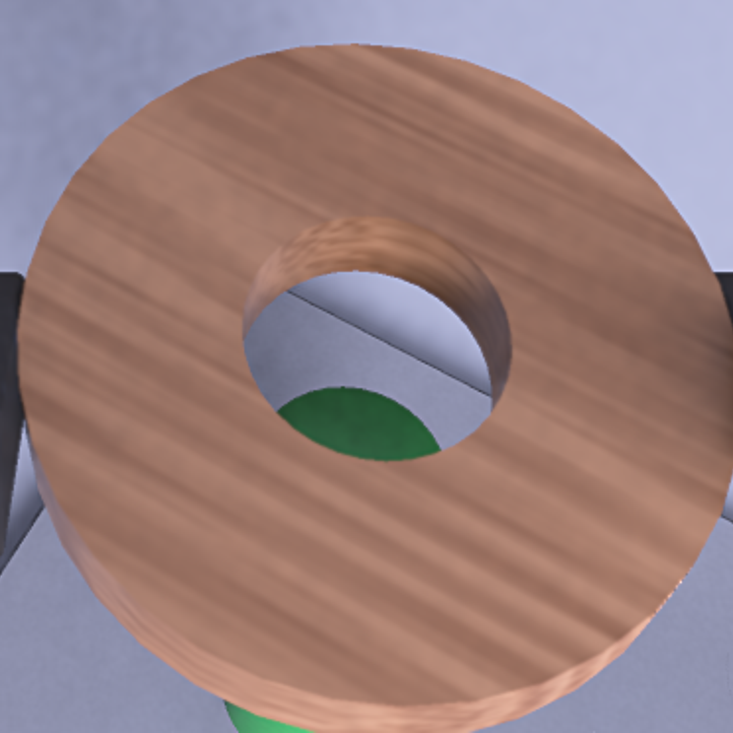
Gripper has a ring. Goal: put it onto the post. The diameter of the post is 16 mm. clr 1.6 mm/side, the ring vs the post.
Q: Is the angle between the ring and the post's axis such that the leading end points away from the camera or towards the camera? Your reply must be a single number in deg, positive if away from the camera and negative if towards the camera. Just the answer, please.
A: +0.1

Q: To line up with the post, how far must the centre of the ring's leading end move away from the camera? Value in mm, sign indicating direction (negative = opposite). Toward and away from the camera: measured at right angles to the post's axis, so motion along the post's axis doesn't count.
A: -3.2

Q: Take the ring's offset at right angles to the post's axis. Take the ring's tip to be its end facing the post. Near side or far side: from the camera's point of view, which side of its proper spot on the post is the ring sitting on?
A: Far side

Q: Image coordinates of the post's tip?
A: (348, 480)

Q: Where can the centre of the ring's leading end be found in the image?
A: (363, 384)

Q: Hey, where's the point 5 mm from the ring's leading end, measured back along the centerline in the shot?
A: (371, 354)

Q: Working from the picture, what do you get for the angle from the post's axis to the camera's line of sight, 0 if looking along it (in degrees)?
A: 22.9 deg

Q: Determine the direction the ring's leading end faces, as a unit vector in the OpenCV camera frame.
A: [0.00, 0.60, 0.80]

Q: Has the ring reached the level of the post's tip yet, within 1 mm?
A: no

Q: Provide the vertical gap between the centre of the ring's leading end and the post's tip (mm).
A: 10.5 mm

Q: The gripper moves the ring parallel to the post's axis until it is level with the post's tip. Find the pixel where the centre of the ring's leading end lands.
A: (350, 440)

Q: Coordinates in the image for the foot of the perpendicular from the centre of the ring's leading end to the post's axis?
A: (362, 425)

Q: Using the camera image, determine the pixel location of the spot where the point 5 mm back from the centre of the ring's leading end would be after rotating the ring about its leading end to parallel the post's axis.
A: (370, 354)
